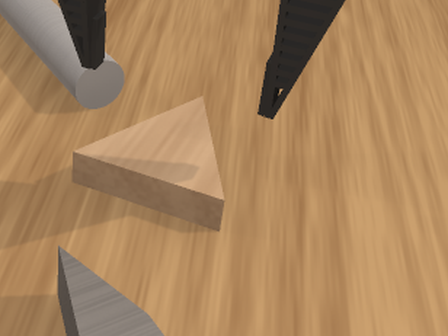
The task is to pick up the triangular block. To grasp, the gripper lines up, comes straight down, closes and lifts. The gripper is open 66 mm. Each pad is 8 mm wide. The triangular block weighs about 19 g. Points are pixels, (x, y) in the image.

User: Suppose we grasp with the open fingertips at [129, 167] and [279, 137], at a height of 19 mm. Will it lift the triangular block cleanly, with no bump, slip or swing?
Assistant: No.
